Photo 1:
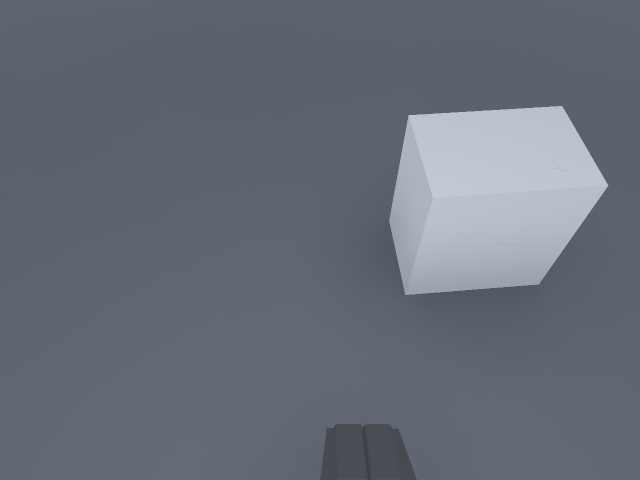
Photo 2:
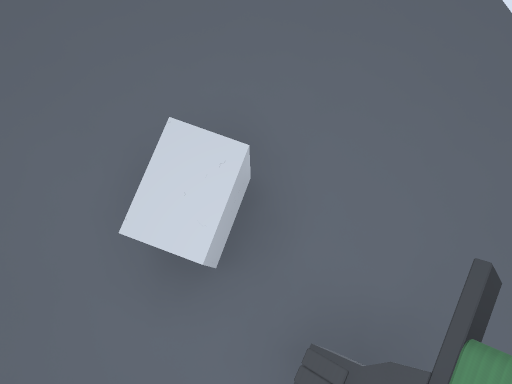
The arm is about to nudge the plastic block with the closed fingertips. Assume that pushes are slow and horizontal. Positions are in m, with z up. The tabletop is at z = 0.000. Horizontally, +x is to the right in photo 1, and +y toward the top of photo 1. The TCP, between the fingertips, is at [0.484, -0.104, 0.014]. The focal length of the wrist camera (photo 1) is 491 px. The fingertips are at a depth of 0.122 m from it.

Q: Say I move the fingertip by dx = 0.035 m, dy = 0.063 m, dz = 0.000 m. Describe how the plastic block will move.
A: It slides, and turns clockwise by about 5° (seen from above).

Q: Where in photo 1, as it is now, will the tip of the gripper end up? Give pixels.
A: [458, 252]

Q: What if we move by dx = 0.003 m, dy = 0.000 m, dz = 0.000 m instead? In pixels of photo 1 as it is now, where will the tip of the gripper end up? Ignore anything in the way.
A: [374, 463]

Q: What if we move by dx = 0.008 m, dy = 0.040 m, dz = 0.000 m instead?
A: [382, 318]

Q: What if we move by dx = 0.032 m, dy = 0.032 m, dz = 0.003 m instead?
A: [470, 337]
